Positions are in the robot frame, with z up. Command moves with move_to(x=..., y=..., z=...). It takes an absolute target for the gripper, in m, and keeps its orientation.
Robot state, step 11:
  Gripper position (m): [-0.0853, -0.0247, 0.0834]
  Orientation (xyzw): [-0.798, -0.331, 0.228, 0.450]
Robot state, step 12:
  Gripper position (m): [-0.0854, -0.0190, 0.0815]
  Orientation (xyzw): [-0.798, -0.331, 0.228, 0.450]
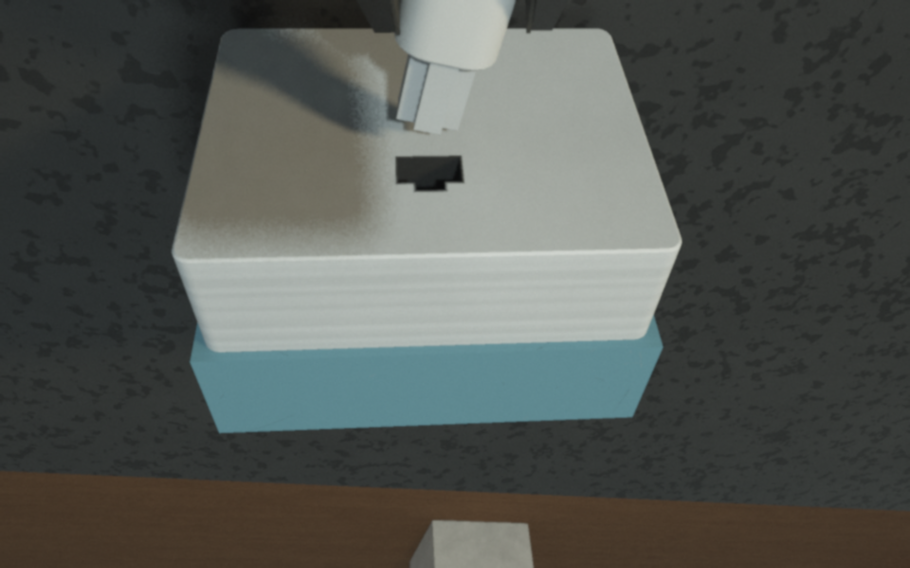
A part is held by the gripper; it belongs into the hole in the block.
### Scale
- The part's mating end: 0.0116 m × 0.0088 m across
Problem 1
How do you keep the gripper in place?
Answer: move_to(x=-0.0854, y=-0.0190, z=0.0815)
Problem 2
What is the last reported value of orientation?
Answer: [-0.798, -0.331, 0.228, 0.450]
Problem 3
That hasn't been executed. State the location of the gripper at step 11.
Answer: [-0.0853, -0.0247, 0.0834]
